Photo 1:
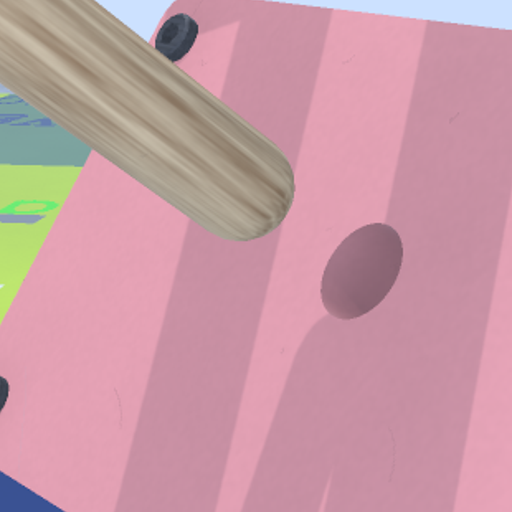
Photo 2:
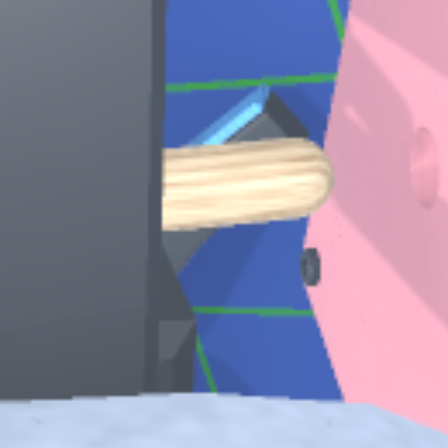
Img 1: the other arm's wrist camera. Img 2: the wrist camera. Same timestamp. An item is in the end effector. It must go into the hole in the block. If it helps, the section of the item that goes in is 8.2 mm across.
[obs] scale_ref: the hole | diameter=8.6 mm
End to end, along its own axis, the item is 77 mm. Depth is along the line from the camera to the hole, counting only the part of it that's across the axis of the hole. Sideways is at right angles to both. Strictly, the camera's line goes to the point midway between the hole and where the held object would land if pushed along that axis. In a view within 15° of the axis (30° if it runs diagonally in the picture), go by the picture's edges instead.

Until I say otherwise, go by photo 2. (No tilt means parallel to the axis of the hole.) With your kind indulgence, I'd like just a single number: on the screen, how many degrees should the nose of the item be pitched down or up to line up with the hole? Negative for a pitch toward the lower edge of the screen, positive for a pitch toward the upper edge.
-2°

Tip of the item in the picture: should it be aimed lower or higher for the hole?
lower
